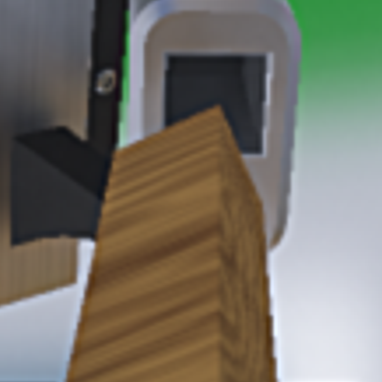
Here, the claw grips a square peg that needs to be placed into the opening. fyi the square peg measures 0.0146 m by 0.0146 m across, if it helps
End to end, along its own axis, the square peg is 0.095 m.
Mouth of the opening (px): (215, 105)
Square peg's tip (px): (189, 178)
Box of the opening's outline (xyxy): [164, 54, 268, 154]
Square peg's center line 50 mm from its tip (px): (179, 366)
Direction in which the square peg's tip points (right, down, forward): [0.04, -0.53, 0.85]
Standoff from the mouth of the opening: 27.9 mm
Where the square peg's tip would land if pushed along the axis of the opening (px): (183, 110)
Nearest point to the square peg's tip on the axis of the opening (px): (227, 172)

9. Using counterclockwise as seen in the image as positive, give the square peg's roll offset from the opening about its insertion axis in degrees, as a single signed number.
26

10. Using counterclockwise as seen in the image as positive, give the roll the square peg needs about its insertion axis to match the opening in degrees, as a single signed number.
-26

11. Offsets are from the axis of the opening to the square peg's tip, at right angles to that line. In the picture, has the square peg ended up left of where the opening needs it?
Yes

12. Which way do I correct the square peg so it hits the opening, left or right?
right

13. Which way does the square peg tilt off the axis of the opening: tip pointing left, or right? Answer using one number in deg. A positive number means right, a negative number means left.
3

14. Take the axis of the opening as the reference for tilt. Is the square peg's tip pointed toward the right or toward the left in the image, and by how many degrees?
Toward the right, 3°

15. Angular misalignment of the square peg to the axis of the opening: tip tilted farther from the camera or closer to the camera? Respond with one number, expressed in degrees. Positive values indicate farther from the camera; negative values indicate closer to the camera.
1
